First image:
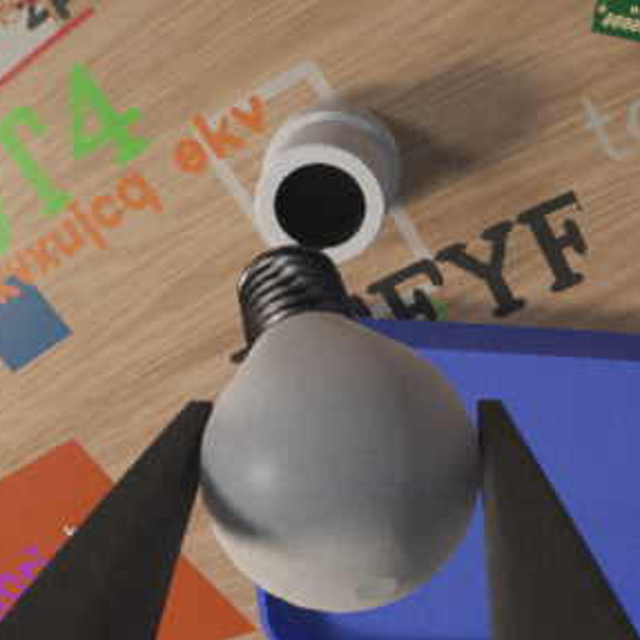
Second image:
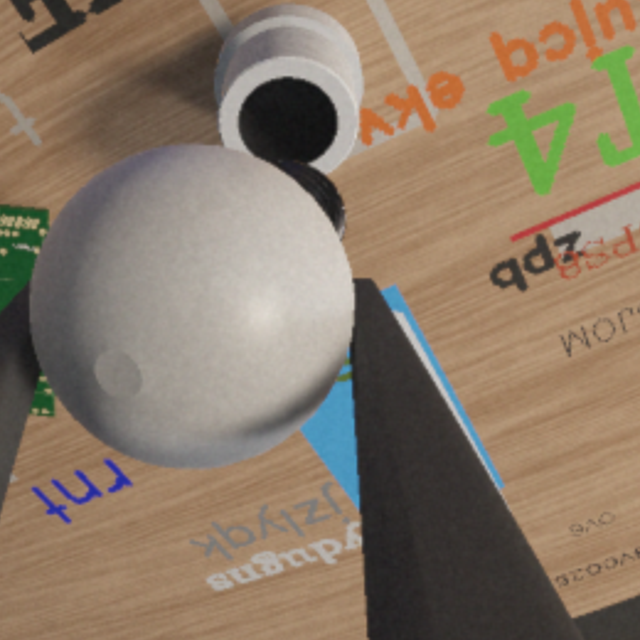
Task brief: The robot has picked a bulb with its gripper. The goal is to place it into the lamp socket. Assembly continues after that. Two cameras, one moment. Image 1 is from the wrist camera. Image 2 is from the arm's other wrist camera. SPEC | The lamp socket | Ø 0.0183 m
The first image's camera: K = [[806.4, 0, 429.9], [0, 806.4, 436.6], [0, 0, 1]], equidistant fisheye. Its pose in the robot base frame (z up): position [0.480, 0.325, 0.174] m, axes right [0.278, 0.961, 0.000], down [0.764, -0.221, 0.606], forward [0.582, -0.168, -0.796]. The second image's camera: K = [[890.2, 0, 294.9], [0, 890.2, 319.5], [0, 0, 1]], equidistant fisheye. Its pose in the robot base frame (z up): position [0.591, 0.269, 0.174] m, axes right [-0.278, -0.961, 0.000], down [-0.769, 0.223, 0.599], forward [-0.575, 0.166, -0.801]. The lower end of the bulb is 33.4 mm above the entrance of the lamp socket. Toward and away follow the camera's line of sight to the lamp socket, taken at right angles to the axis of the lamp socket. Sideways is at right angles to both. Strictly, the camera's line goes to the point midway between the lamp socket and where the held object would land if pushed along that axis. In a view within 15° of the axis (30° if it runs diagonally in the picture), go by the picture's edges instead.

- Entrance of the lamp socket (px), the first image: [319, 206]
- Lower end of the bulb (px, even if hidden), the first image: [288, 284]
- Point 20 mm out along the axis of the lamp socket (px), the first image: [305, 248]
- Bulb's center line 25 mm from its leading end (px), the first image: [319, 396]
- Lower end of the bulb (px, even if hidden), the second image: [293, 213]
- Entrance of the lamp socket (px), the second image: [288, 123]
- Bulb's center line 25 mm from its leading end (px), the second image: [233, 268]
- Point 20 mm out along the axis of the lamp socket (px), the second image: [287, 174]
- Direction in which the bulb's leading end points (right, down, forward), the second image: [0.29, -0.37, 0.88]
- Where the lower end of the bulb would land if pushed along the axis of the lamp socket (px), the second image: [293, 121]
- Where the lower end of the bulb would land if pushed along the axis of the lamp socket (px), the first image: [314, 208]
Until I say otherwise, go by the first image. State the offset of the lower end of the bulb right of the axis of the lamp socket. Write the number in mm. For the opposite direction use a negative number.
-0.8
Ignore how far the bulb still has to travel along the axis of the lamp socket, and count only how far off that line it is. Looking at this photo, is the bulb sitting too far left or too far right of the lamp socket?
It's sitting too far left.
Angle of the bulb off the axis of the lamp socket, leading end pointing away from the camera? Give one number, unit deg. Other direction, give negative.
-7
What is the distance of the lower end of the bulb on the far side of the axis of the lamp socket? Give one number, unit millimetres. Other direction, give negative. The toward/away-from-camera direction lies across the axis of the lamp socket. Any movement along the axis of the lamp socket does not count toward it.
+0.7
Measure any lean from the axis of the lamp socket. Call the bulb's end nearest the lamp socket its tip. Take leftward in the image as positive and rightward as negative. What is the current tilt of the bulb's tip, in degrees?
21°
